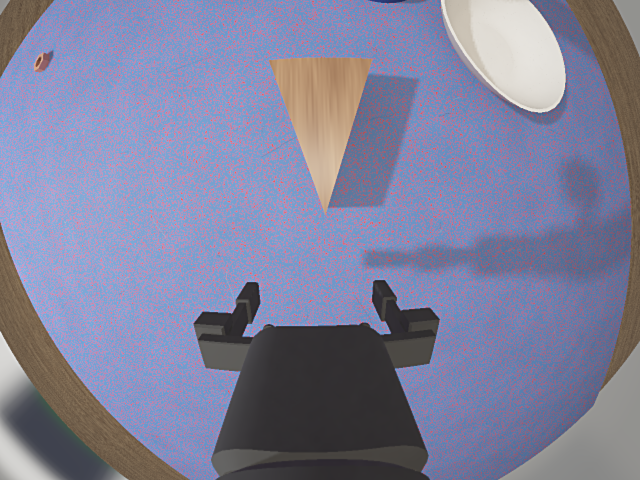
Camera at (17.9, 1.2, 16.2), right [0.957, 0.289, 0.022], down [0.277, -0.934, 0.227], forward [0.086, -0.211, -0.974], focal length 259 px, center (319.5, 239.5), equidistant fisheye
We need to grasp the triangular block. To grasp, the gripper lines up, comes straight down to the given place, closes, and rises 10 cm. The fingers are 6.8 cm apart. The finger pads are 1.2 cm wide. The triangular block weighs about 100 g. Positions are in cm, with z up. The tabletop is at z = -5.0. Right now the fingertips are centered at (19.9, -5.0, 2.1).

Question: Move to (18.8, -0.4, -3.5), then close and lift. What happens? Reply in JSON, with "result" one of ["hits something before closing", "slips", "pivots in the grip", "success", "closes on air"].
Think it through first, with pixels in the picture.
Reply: Open fingertips: (274, 205) and (363, 204)
Their height above the table: 1.5 cm
Way in: clear.
The fingers overlap it by 2.8 cm from their tips.
Width at the pads: 0.6 cm
Once gripped, the pads press on it about 20° from head-on.
Weight: about 100 g
Center of mass: (321, 113), 6.8 cm horizontally from the middle of where it's gripped
The pads can hold that.
Answer: {"result": "success"}

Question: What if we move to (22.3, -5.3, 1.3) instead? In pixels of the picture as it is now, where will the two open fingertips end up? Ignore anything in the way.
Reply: (297, 302) and (401, 299)

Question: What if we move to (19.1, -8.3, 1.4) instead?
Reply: (241, 327) and (341, 327)
